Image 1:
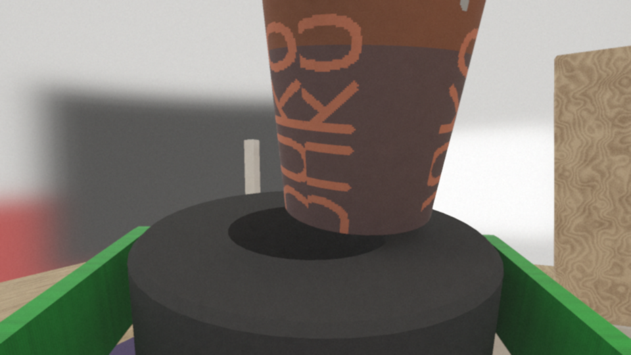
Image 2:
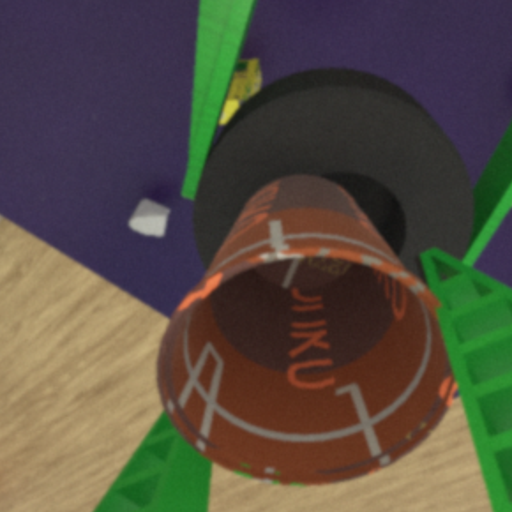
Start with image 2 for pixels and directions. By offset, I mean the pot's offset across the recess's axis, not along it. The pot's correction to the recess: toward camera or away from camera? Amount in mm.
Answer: Away from camera, 4.2 mm.
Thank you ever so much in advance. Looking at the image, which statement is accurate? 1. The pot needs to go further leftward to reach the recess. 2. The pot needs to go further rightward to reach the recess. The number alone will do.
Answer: 2
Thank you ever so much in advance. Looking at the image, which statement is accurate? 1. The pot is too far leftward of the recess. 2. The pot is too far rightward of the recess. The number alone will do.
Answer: 1
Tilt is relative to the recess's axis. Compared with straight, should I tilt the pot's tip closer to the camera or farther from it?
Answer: Closer to the camera.
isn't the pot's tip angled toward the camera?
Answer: no
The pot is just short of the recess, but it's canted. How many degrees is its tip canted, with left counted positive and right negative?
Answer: +2°
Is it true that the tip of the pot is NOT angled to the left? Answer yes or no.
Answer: no
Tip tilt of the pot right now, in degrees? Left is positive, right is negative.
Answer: +2°
